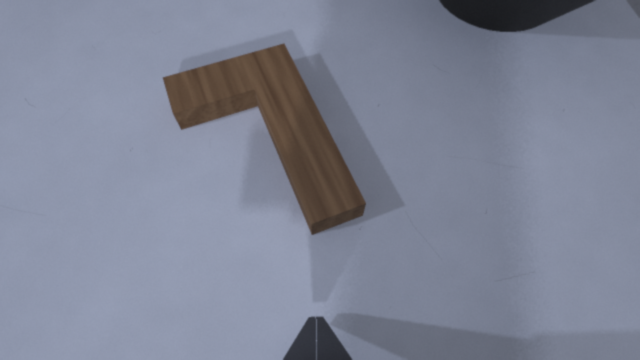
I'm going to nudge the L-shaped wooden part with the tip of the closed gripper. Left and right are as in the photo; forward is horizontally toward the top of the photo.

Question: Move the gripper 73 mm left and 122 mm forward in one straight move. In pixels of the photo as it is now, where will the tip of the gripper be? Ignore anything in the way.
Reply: (187, 92)

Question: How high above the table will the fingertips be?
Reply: 7 mm

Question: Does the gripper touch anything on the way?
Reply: Yes

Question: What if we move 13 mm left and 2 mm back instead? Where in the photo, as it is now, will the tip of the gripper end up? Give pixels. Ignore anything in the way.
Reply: (285, 325)
